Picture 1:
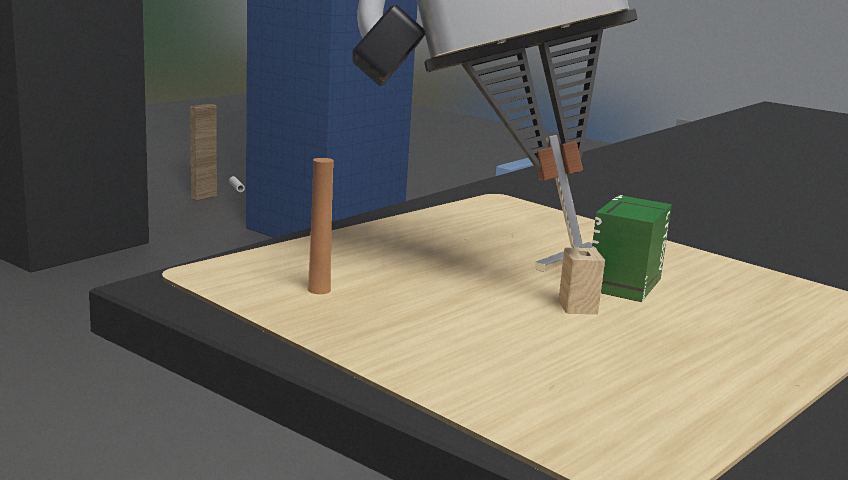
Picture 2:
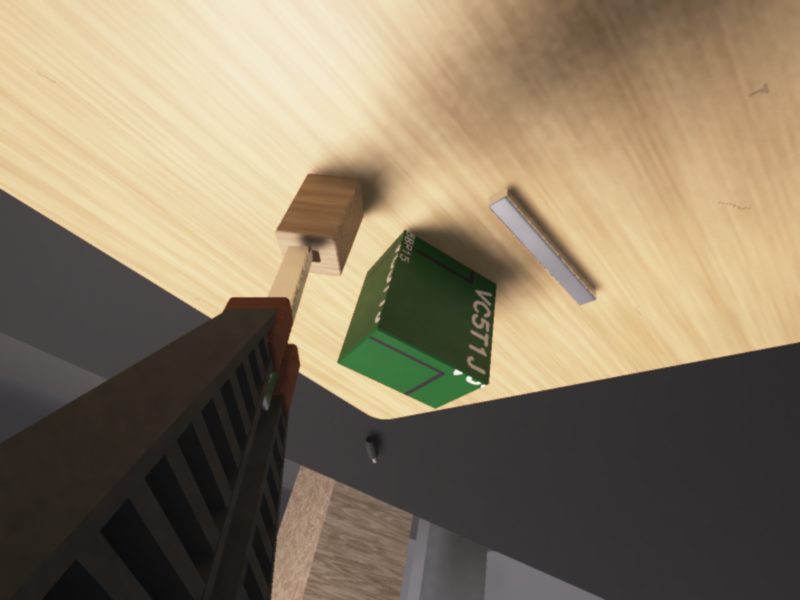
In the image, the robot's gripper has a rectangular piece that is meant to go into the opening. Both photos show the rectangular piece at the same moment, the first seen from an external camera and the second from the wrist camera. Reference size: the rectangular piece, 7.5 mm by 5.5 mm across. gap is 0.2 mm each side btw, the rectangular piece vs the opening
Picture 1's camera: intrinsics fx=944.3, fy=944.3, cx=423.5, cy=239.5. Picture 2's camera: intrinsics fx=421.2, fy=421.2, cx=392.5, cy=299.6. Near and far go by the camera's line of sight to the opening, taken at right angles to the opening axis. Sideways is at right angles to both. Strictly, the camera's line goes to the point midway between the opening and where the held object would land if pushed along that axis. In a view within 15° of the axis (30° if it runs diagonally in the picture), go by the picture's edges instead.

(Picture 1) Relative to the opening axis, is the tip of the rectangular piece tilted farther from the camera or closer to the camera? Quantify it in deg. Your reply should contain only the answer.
Closer, 8°

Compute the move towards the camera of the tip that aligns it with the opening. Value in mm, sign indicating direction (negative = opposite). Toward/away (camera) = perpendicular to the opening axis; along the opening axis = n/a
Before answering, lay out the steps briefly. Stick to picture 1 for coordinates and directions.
Picture 1: tip at (577, 246), opening at (584, 253)
Picture 2: tip at (300, 253), opening at (308, 255)
Let g be the gap along the axis, d the offset away from picture 1's camera, and s the offset to the right in picture 1
s ≈ -4.3 mm
In picture 1 it looks 3.1 mm out along the axis: 0.95 g + 0.3 d = 3.1
In picture 2 it looks -2.6 mm across the axis (right is positive): 0.98 d + 0.18 s = -2.6
Solving: g = 3.9 mm, d = -1.9 mm
So: -1.9

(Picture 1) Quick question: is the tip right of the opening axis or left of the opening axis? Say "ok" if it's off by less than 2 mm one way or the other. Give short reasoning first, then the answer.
Tip at (577, 246), opening at (584, 253)
Gap along the axis ≈ 3.8 mm
Pushed straight in, it lands at (576, 253)
Its miss has a component of 8.0 px left
Scale that way ≈ 1.88 px/mm
Offset = 8.0 / 1.88 = 4.3 mm
So: Left

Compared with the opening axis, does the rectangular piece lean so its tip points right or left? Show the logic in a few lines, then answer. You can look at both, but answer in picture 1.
Tip at (577, 246)
50 mm back along its center line: (556, 156)
If it were straight, that would be at (587, 155)
The difference has a component of 31.6 px left
At about 1.92 px/mm, that's 31.6 / 1.92 = 16.5 mm
Its tail end leans asin(16.5 / 50) = 19° that way, so its tip points right
So: Right
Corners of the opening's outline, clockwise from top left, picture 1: (577, 250), (587, 251), (591, 255), (581, 255)
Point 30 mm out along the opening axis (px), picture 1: (590, 199)
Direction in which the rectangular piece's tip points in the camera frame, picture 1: [0.24, 0.96, 0.11]
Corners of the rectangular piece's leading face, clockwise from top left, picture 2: (287, 245), (311, 245), (313, 260), (289, 260)
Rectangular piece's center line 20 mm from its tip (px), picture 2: (288, 288)
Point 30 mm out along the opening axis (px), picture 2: (274, 329)
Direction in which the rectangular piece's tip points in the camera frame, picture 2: [-0.01, -0.57, 0.82]
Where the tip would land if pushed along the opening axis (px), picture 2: (304, 244)
